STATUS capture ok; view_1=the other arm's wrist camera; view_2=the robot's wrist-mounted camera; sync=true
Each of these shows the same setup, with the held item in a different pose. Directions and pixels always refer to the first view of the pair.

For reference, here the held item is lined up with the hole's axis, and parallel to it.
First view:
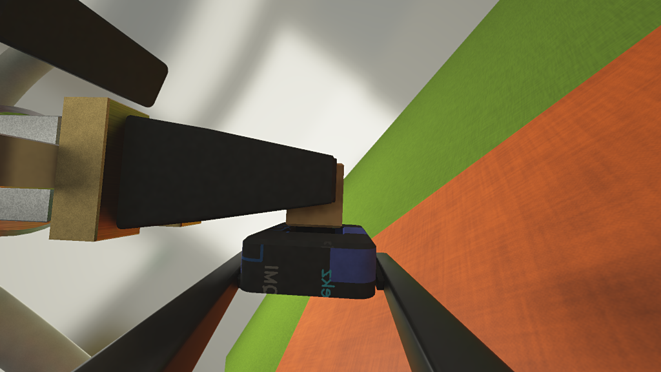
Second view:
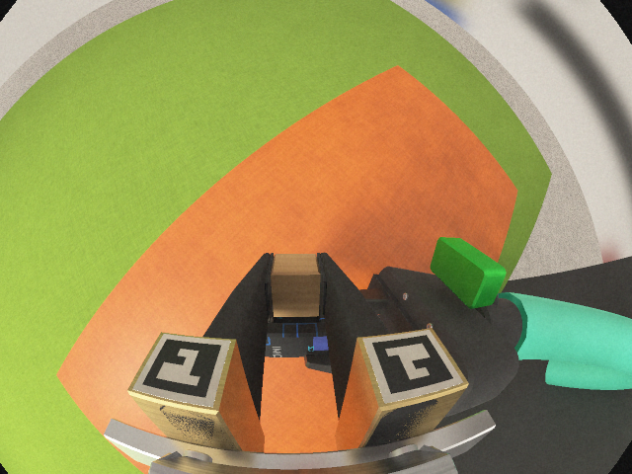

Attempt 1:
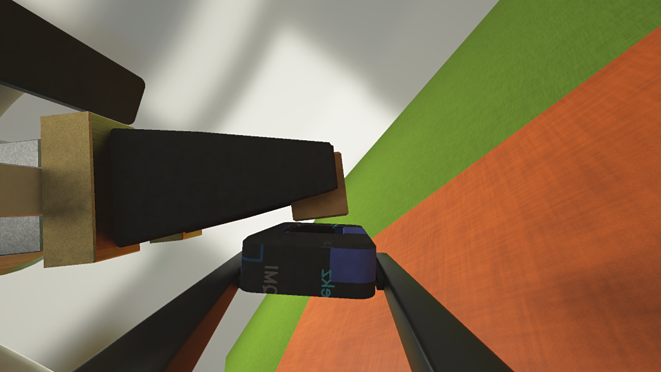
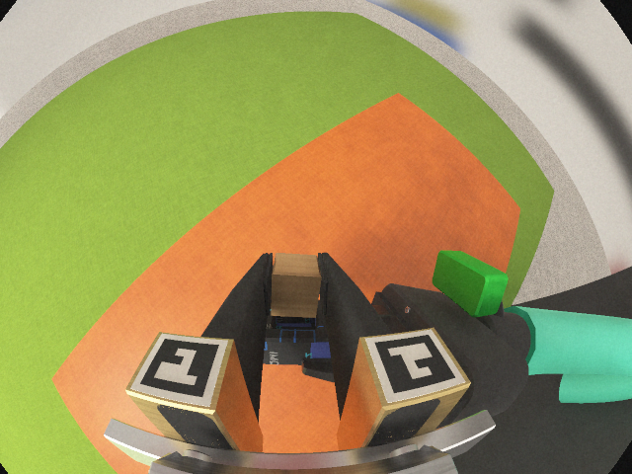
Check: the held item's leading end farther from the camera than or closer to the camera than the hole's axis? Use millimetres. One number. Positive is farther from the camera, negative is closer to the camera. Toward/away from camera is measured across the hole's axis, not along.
1

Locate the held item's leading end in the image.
(322, 214)

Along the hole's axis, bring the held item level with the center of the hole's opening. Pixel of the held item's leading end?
(321, 228)

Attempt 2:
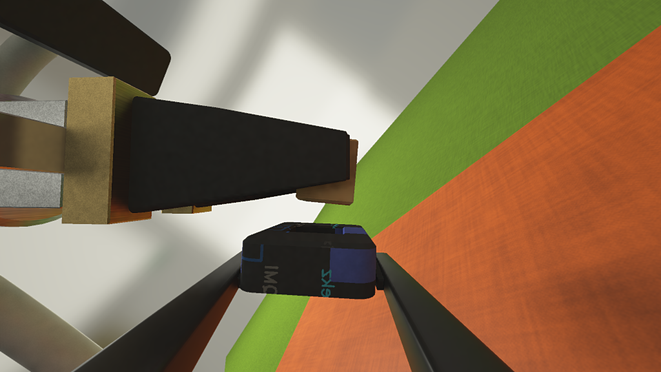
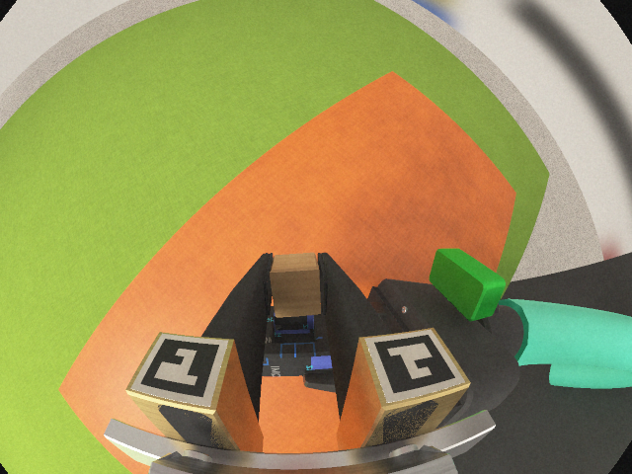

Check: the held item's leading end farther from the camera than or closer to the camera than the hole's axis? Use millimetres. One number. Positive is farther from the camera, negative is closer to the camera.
-3

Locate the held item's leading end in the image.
(326, 202)

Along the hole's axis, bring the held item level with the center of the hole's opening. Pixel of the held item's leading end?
(325, 229)

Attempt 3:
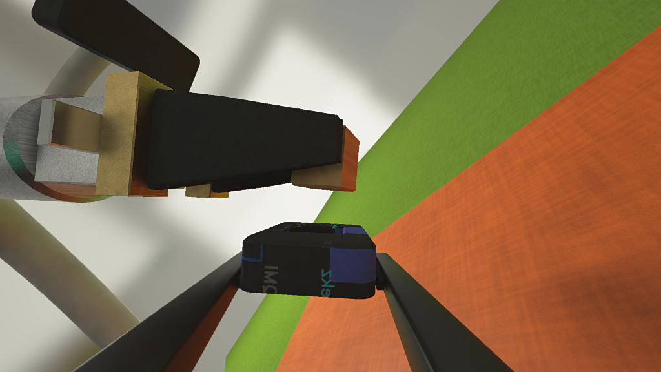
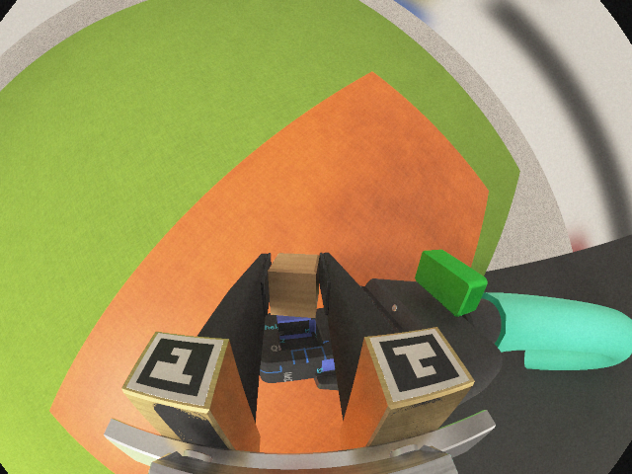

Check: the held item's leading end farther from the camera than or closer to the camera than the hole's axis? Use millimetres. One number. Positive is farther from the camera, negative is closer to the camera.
1

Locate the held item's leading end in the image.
(325, 189)

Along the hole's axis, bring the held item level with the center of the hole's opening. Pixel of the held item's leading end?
(323, 228)

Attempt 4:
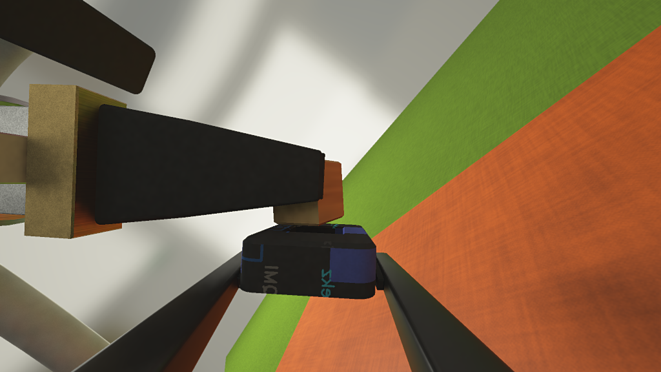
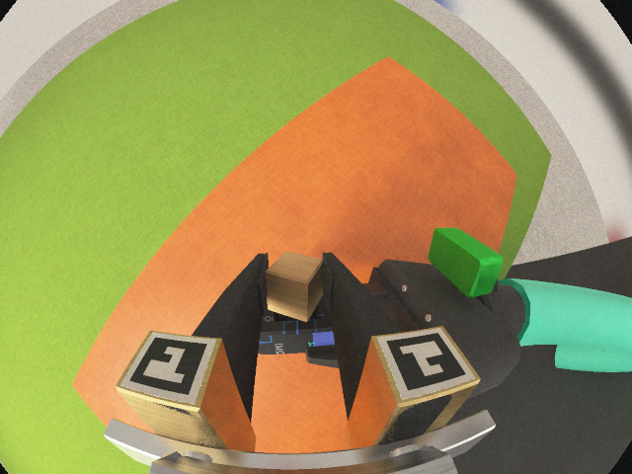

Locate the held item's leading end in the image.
(310, 220)

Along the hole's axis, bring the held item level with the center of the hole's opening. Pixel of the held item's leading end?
(310, 228)
